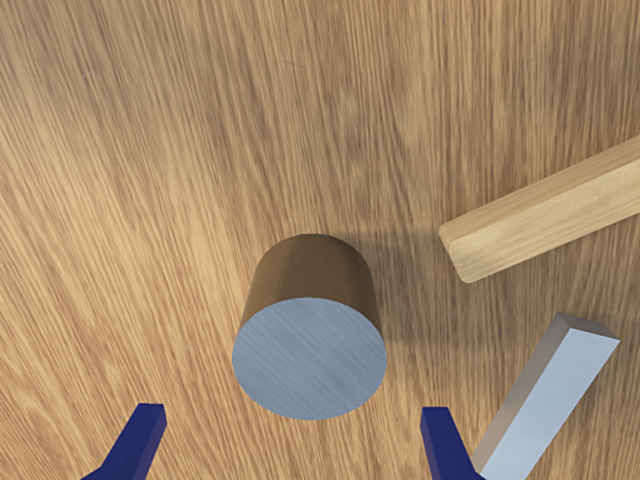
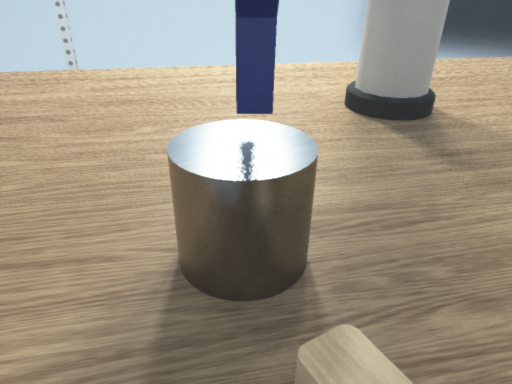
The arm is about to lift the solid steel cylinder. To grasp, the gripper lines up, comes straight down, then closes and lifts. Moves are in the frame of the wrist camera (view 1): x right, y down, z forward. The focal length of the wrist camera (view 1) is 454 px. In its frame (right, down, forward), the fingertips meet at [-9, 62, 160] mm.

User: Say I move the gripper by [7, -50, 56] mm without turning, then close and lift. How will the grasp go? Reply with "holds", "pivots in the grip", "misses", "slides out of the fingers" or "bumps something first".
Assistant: slides out of the fingers

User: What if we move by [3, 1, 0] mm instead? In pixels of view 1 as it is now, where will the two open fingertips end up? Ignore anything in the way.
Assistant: [174, 416] and [429, 419]
